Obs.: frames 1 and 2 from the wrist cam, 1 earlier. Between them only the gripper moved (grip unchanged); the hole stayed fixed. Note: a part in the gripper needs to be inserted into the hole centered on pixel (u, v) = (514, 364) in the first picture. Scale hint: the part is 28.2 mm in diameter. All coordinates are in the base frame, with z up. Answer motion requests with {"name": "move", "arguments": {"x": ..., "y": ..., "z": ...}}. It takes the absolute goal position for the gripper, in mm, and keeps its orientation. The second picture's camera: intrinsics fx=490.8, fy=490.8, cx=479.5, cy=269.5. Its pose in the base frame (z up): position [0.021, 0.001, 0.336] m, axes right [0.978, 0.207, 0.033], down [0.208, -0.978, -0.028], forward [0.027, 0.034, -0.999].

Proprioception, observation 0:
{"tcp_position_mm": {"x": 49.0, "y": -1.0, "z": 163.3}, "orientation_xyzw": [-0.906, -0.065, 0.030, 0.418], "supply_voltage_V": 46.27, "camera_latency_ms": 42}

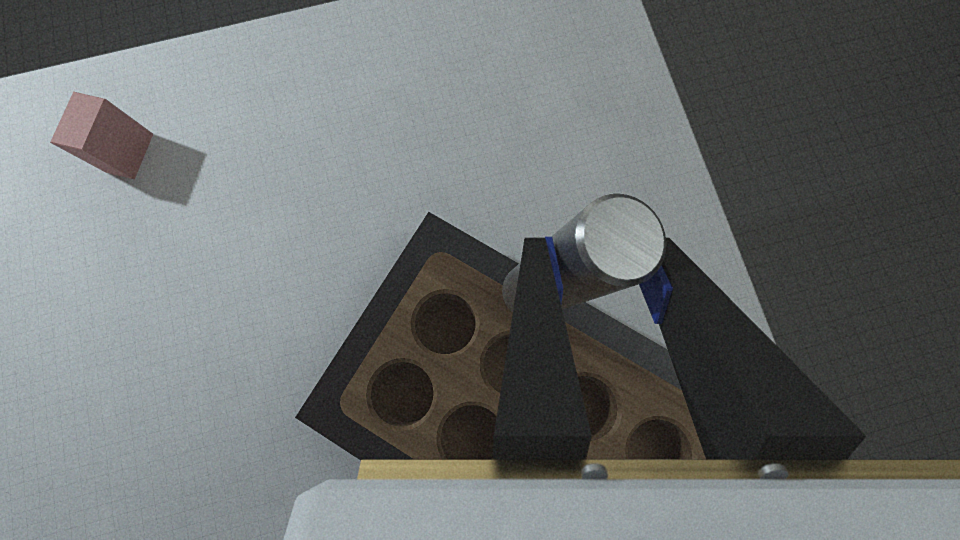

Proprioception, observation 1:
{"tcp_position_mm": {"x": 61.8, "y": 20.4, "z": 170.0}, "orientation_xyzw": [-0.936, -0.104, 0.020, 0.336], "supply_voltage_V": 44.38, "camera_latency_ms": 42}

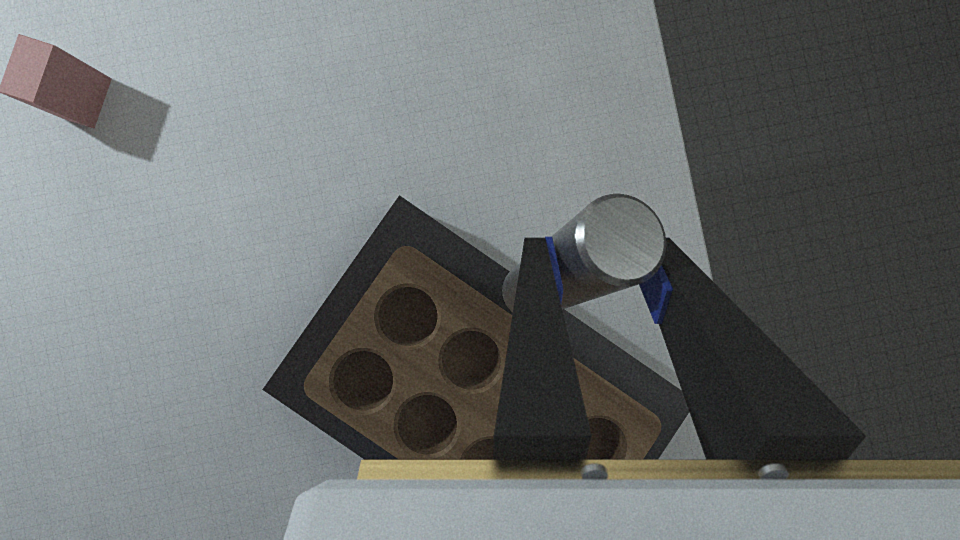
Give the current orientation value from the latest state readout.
[-0.936, -0.104, 0.020, 0.336]
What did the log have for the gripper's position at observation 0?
{"x": 49.0, "y": -1.0, "z": 163.3}
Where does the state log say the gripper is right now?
{"x": 61.8, "y": 20.4, "z": 170.0}
